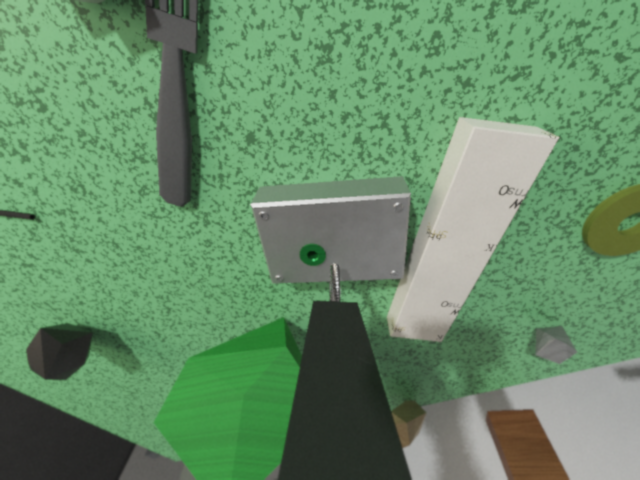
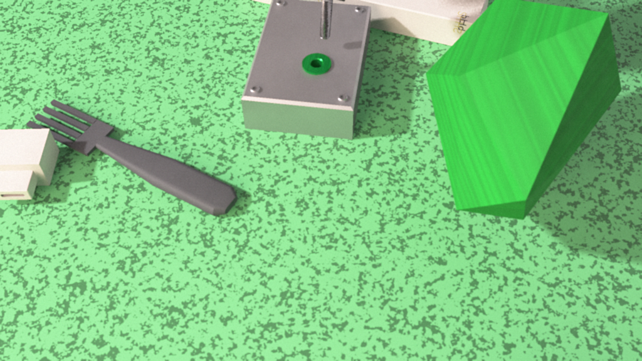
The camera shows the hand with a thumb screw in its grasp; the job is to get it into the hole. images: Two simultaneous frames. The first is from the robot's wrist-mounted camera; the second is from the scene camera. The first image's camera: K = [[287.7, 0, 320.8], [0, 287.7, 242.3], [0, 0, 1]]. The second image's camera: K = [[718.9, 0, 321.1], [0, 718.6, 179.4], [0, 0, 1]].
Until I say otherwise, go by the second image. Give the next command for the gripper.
Swing the thumb screw's tail end 4° left, pivoting on its tip. Move the thumb screw 4.1 mm left and 10.8 mm to the near side. Then push it straight in.
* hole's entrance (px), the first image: (312, 255)
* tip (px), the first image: (334, 266)
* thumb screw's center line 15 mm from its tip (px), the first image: (334, 289)
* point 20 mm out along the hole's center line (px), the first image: (309, 282)
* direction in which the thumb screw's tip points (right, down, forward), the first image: [0.03, -0.63, 0.77]
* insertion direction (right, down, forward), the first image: [0.05, -0.58, 0.81]
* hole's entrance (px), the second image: (316, 62)
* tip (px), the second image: (324, 36)
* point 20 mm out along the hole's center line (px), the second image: (315, 29)
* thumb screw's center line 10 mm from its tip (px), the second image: (326, 19)
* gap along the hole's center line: 6.7 mm
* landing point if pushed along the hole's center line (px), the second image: (324, 47)
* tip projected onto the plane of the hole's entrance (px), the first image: (334, 258)
